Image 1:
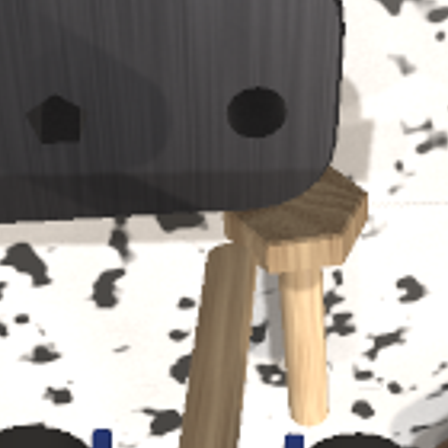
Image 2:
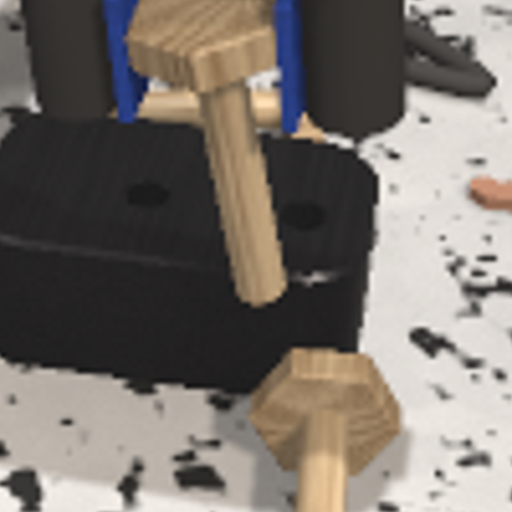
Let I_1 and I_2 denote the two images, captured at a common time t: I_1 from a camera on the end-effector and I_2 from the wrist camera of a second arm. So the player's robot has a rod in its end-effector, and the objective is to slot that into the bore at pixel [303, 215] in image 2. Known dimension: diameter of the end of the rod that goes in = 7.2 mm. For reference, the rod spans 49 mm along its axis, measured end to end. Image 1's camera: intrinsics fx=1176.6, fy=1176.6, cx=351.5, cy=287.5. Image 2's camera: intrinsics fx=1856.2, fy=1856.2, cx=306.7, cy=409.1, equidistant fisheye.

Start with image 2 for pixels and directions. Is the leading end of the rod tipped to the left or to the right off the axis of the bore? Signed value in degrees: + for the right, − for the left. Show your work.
Leading end at (261, 287)
30 mm back along its center line: (229, 122)
If it were straight, that would be at (273, 112)
The difference has a component of 43.6 px to the left
At about 7.42 px/mm, that's 43.6 / 7.42 = 5.9 mm
Its tail end leans asin(5.9 / 30) = 11° that way, so its leading end points to the right
=> +11
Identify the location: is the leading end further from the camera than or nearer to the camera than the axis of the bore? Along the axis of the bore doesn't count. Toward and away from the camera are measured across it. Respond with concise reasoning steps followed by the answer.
Image 2: leading end at (261, 287), bore at (303, 215)
Image 1: leading end at (232, 261), bore at (256, 113)
Let g be the gap along the axis, d the offset away from image 2's camera, and s the offset to the right in image 2
s ≈ -5.5 mm
In image 2 it looks -10.9 mm out along the axis: 0.82 g + 0.58 d + 0.01 s = -10.9
In image 1 it looks 19.2 mm out along the axis: 0.57 g - 0.82 d + 0.07 s = 19.2
Solving: g = 2.5 mm, d = -22.2 mm
=> nearer
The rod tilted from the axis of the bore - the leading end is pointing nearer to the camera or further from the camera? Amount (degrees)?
further, 5 deg
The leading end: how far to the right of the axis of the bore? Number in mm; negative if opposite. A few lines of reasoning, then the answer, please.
Leading end at (261, 287), bore at (303, 215)
Gap along the axis ≈ 2.4 mm
Pushed straight in, it lands at (260, 300)
Its miss has a component of 36.4 px to the left
Scale that way ≈ 6.65 px/mm
Offset = 36.4 / 6.65 = 5.5 mm
=> -5.5
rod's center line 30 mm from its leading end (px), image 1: (209, 441)
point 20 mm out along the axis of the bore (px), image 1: (276, 211)
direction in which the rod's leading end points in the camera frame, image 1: [0.02, -0.74, 0.67]
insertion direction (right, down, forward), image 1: [-0.17, -0.67, 0.72]
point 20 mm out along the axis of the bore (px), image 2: (313, 106)
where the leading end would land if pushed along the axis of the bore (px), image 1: (230, 249)
